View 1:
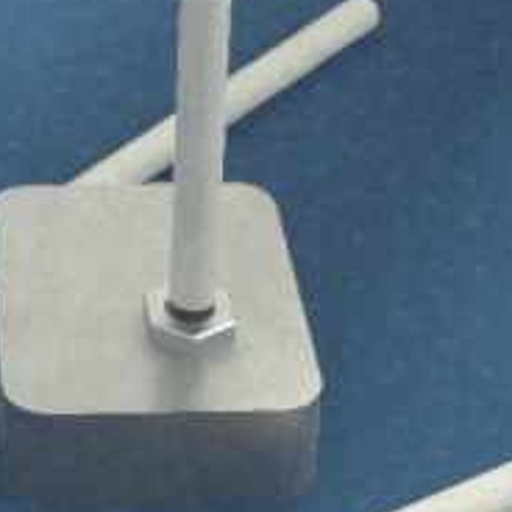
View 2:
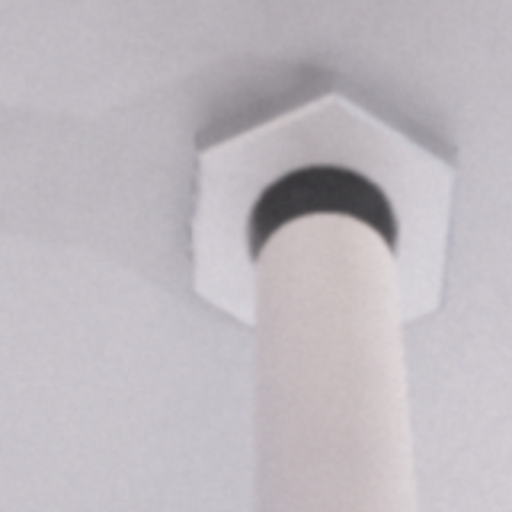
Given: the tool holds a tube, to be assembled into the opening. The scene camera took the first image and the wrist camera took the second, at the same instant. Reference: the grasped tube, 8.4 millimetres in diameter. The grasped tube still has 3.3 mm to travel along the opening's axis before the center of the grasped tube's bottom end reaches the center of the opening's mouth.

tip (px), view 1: (192, 296)
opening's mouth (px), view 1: (189, 306)
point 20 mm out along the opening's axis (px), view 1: (193, 214)
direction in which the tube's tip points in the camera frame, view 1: [0.02, 0.90, 0.43]
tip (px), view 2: (325, 278)
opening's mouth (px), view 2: (322, 235)
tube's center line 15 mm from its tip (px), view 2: (329, 393)
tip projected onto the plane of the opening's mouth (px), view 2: (324, 256)
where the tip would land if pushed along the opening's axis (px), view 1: (191, 311)
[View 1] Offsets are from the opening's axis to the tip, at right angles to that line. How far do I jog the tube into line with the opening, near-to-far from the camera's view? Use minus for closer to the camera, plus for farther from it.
+1.3 mm
